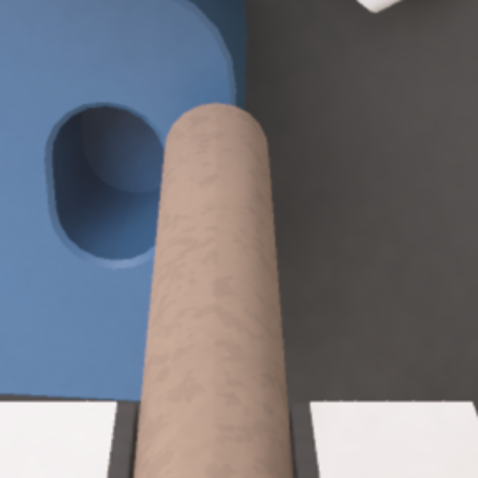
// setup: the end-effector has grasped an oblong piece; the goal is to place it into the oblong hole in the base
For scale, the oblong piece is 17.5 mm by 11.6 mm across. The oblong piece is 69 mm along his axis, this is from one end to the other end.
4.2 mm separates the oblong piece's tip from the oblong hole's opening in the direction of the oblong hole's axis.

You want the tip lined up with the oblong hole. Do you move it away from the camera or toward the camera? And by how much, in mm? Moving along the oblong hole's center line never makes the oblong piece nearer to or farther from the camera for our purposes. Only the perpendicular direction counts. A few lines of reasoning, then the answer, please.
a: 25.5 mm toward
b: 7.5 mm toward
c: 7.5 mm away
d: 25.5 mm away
Tip at (216, 174), oblong hole at (109, 189)
Gap along the axis ≈ 4.2 mm
Pushed straight in, it lands at (219, 159)
Its miss has a component of 59.5 px toward the camera
Scale that way ≈ 7.89 px/mm
Offset = 59.5 / 7.89 = 7.5 mm
So: c

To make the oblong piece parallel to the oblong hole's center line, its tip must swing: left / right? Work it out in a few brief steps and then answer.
Tip at (216, 174)
50 mm back along its center line: (214, 441)
If it were straight, that would be at (169, 436)
The difference has a component of 44.2 px right
At about 12.5 px/mm, that's 44.2 / 12.5 = 3.5 mm
Its rear end leans asin(3.5 / 50) = 4° that way, so its tip points left
So: right

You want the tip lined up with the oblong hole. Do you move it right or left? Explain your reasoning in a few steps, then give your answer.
Tip at (216, 174), oblong hole at (109, 189)
Gap along the axis ≈ 4.2 mm
Pushed straight in, it lands at (219, 159)
Its miss has a component of 98.3 px right
Scale that way ≈ 8.5 px/mm
Offset = 98.3 / 8.5 = 11.6 mm
So: left
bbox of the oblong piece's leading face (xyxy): [175, 110, 257, 234]
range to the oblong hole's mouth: 14.1 cm
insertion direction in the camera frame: [0.08, -0.62, 0.78]
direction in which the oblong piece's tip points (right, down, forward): [0.01, -0.63, 0.77]
